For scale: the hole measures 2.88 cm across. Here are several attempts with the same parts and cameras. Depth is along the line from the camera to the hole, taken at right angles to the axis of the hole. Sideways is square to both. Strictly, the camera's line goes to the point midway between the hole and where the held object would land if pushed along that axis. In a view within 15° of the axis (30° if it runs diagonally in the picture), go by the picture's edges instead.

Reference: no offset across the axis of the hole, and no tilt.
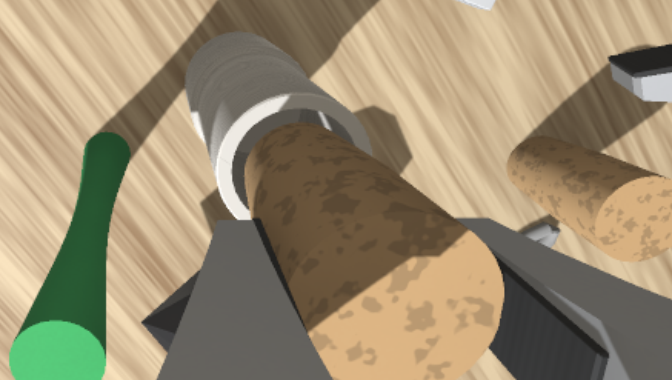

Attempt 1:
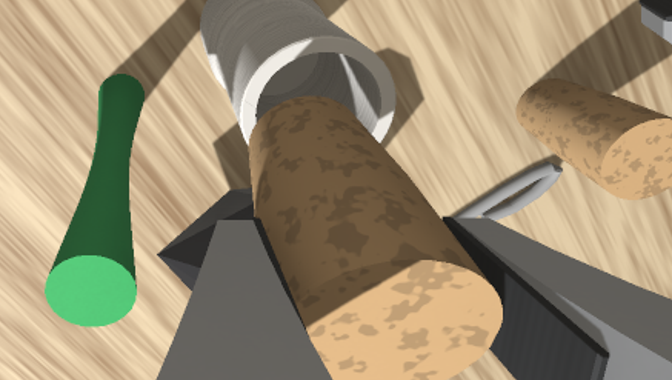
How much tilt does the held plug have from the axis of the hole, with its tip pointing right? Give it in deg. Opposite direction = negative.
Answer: 5
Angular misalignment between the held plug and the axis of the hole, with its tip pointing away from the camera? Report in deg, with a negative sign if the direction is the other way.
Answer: -6
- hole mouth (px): [318, 112]

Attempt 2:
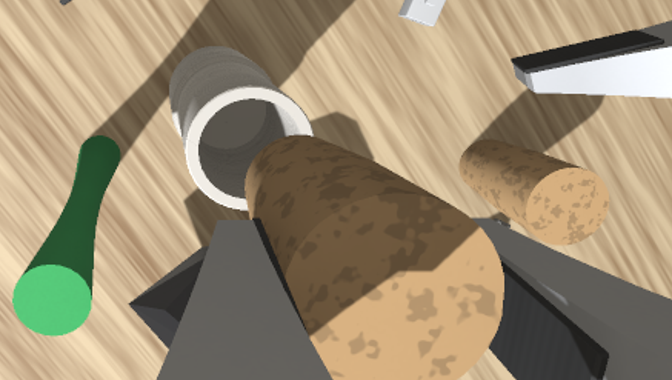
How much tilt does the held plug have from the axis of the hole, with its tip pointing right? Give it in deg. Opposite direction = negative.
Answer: 0
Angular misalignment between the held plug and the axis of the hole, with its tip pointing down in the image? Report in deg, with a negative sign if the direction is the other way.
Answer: 3
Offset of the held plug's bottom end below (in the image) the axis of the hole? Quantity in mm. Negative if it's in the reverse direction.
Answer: 0
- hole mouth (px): [250, 149]

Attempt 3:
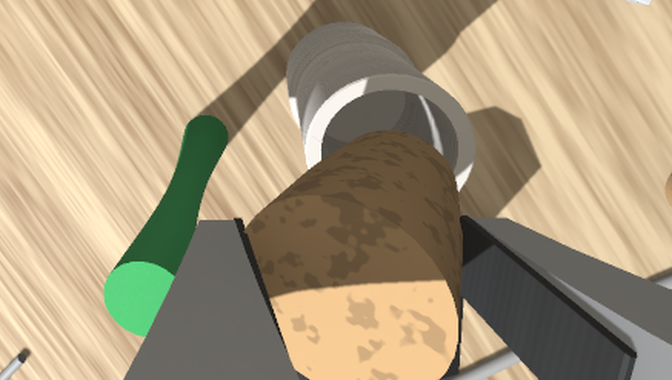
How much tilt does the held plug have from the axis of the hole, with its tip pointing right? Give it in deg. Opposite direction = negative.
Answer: 18
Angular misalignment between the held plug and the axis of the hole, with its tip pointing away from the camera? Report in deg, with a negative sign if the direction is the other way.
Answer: 13
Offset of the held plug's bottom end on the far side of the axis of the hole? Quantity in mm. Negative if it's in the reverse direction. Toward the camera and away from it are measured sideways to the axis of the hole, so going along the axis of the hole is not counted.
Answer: 4
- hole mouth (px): [387, 151]

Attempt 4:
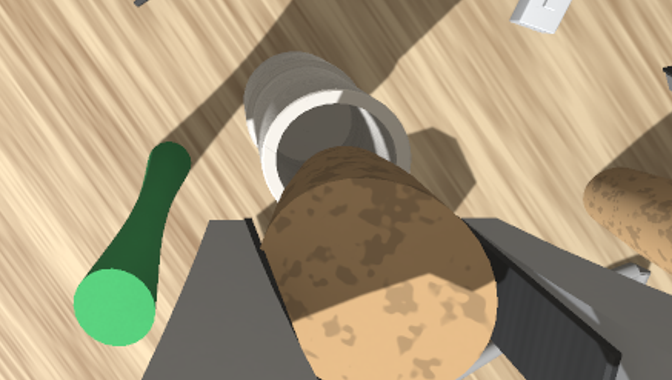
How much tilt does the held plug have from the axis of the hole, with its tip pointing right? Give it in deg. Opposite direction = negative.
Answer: 9
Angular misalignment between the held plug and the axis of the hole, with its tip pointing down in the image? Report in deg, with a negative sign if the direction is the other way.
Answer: 6
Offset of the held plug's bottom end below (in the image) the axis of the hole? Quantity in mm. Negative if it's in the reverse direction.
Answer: 5
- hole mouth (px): [335, 160]

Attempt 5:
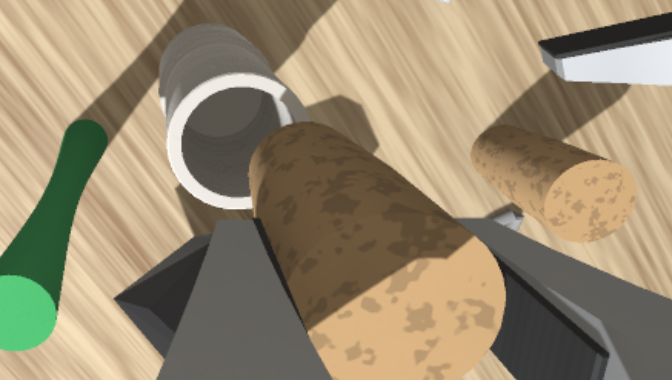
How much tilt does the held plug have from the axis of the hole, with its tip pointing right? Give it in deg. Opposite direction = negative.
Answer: 1
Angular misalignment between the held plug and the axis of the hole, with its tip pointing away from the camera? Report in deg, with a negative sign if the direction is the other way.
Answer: 0
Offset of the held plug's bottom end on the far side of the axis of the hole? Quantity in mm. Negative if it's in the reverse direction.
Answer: 8
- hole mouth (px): [239, 143]

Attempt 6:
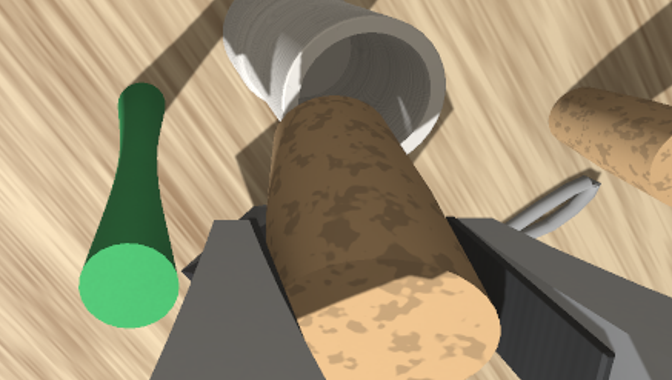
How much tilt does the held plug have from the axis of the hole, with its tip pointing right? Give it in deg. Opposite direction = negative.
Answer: 10
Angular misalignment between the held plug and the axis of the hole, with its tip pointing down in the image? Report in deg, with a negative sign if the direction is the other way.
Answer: -13
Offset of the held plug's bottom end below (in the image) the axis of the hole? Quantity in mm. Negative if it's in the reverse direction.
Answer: 9
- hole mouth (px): [364, 97]
